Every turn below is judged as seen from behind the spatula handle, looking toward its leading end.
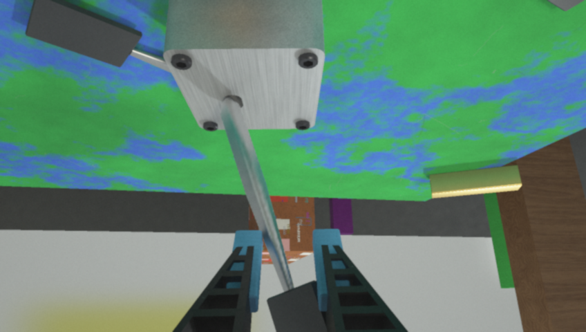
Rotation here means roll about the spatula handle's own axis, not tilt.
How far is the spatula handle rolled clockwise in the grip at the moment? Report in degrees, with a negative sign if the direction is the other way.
31
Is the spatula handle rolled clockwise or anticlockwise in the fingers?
Clockwise
